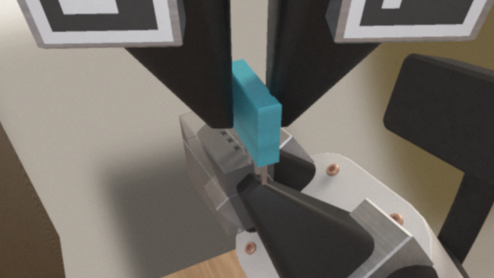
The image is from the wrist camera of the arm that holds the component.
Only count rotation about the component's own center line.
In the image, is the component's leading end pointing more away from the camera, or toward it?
away
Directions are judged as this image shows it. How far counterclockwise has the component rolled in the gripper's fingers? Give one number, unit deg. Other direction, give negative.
19.0
